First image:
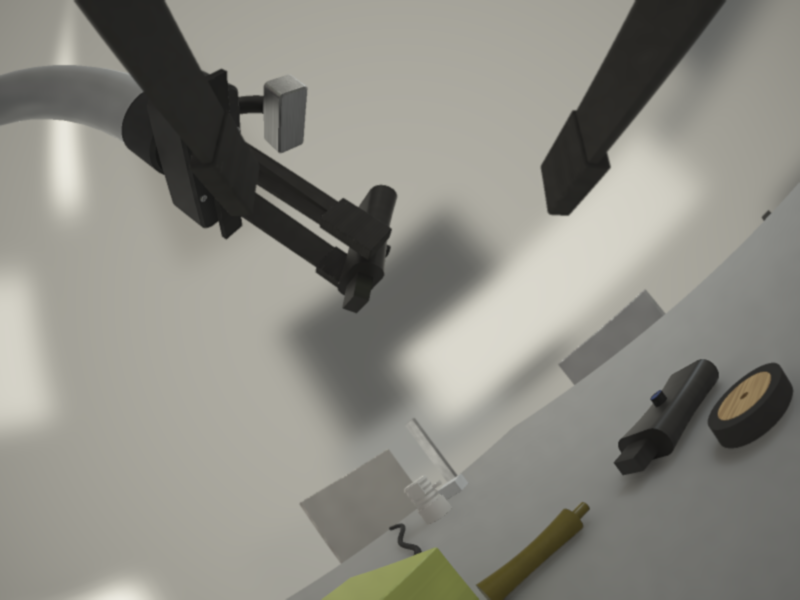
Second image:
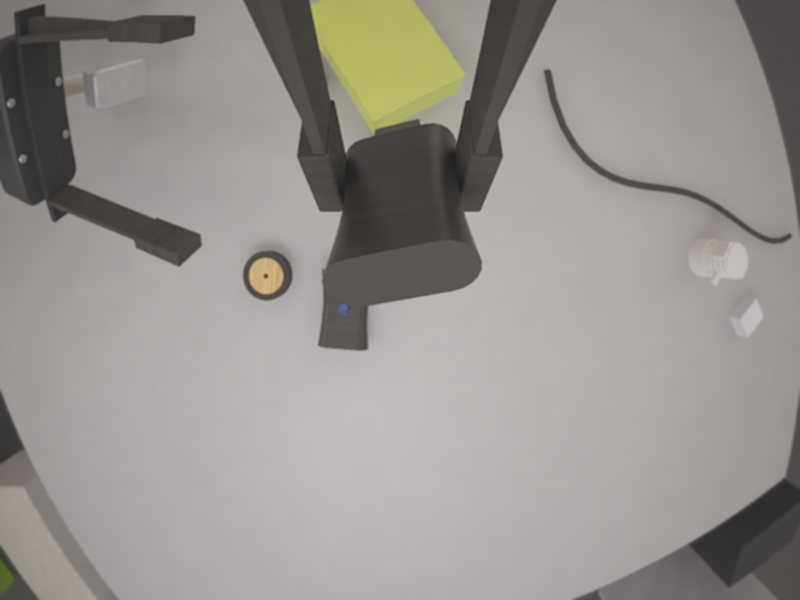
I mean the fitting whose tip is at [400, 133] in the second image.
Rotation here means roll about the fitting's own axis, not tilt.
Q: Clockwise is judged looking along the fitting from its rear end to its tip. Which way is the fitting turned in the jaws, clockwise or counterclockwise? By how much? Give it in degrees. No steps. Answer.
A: 15° counterclockwise

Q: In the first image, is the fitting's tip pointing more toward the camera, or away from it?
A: toward
